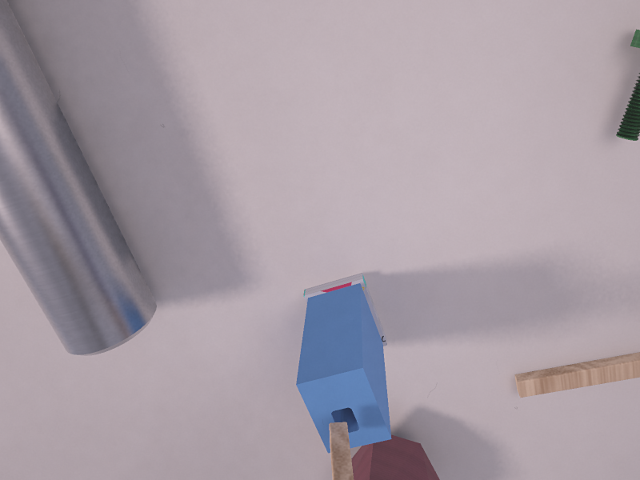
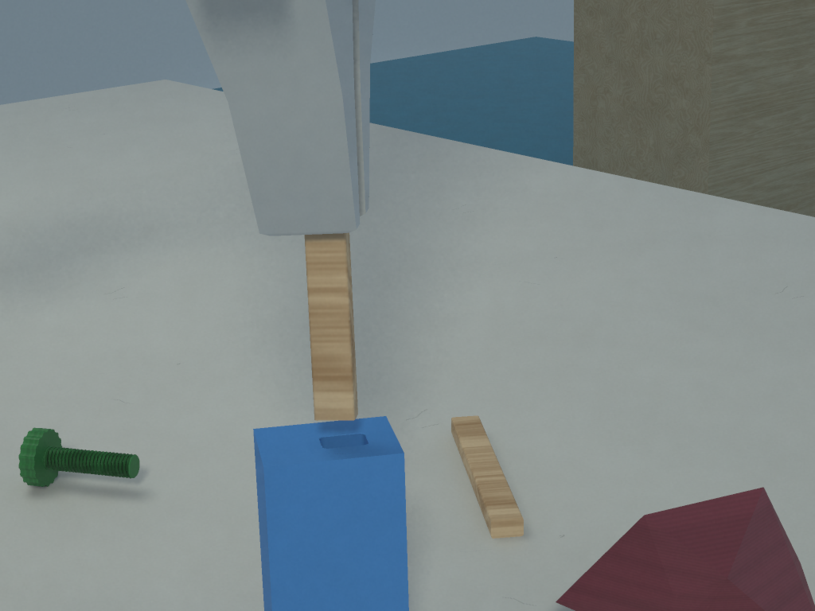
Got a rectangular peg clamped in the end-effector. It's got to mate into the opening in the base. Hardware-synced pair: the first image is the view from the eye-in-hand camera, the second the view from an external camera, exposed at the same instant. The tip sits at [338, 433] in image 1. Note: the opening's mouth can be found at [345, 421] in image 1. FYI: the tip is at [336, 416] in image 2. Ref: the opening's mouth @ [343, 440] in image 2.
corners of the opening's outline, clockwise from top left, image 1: [330, 412], [350, 407], [360, 430], [340, 434]
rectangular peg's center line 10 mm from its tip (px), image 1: [341, 462]
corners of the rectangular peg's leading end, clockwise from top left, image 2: [318, 413], [358, 413], [354, 420], [313, 420]
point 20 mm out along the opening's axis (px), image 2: [339, 337]
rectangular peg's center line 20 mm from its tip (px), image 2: [330, 309]
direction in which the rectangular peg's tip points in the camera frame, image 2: [0.04, 0.98, 0.22]
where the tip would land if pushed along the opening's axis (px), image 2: [337, 444]
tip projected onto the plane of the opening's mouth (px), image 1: [338, 418]
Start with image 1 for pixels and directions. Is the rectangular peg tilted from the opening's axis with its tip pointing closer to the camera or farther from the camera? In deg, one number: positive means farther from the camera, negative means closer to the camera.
2
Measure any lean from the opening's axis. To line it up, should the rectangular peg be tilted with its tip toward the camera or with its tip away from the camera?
Tilt it 2° with its tip toward the camera.
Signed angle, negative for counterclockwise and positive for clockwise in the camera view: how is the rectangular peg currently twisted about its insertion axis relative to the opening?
18°
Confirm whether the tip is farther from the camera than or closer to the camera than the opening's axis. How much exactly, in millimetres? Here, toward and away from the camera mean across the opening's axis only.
0.8 mm closer
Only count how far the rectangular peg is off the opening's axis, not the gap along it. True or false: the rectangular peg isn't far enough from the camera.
True
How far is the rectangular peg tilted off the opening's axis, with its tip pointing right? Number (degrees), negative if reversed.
-5
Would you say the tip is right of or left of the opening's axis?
left
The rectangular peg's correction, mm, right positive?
1.9 mm
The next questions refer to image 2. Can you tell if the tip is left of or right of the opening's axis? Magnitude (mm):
1.2 mm left
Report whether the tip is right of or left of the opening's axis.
left
